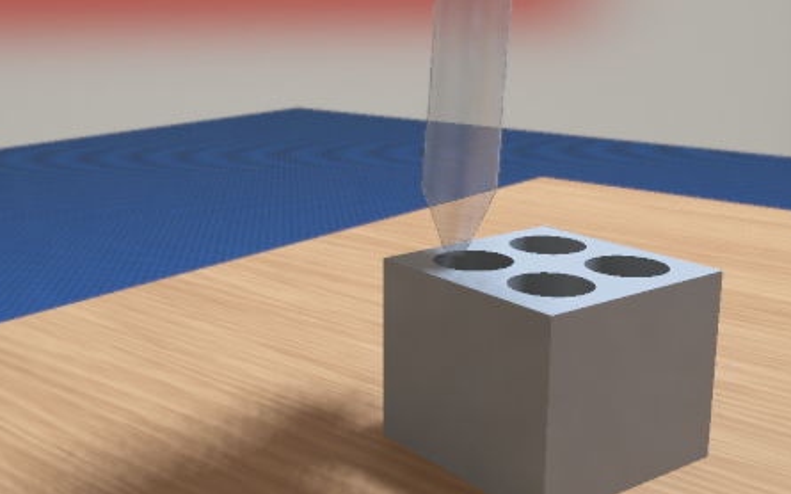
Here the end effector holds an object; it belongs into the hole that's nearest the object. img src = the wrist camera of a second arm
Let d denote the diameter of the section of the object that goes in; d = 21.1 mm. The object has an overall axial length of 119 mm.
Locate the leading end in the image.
x=454, y=255
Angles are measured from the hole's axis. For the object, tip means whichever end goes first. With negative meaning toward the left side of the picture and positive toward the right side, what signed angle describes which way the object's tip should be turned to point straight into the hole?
+3°
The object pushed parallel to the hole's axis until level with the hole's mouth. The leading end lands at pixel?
x=454, y=261
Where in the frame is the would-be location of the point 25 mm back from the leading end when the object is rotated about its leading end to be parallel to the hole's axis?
x=455, y=169
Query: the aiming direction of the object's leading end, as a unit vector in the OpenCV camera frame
[-0.06, 0.99, 0.10]
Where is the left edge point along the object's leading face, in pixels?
x=445, y=254
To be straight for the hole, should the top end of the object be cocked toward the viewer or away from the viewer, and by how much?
Toward the viewer, 9°
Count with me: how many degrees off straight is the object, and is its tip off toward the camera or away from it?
9 degrees, toward the camera.
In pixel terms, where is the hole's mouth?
x=473, y=260
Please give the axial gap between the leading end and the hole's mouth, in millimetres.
1.9 mm
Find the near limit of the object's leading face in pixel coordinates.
x=454, y=256
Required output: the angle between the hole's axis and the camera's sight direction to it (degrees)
75°
